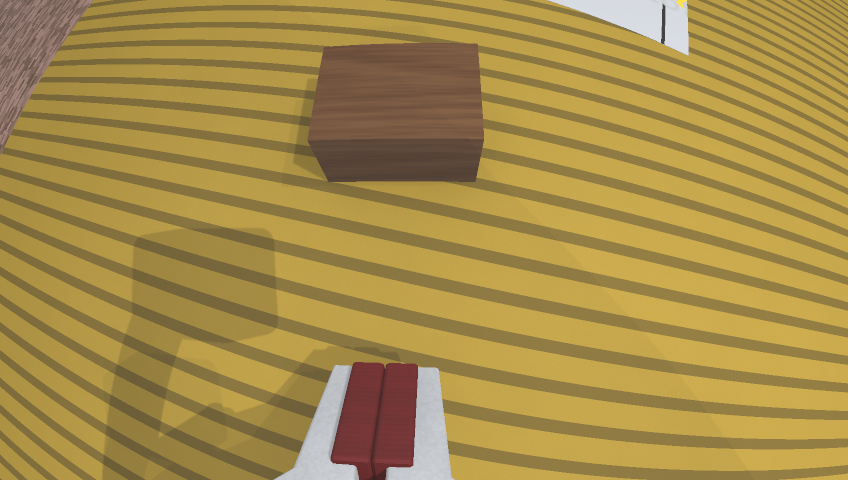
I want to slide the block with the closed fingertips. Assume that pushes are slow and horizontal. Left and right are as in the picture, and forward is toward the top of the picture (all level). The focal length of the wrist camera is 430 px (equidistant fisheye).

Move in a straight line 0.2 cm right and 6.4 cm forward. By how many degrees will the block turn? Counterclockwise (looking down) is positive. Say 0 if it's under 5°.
0
